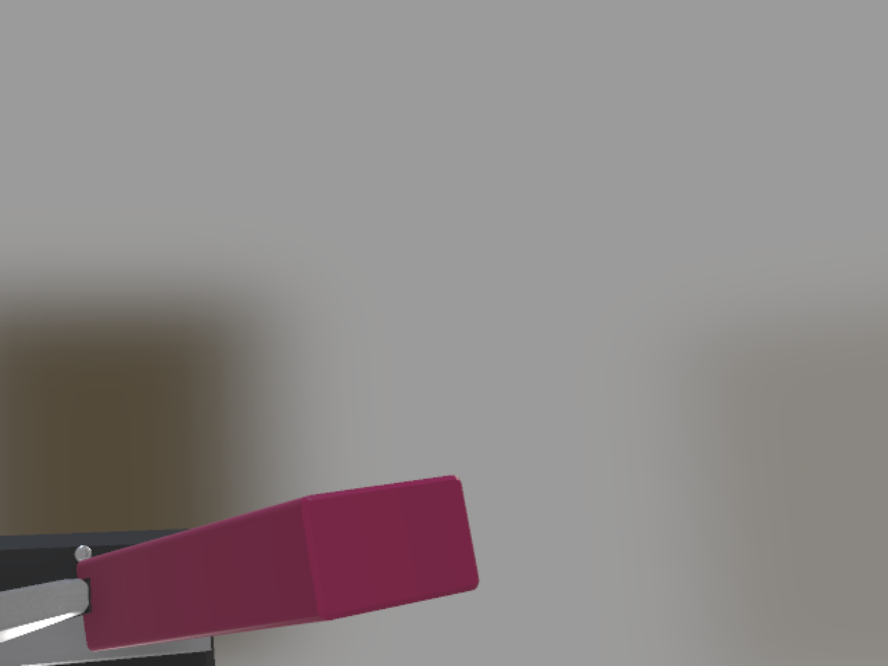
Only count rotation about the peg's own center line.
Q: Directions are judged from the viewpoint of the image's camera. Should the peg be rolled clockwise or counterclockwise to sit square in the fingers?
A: clockwise

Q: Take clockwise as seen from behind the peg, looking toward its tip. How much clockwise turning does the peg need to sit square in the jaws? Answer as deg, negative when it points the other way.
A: -6
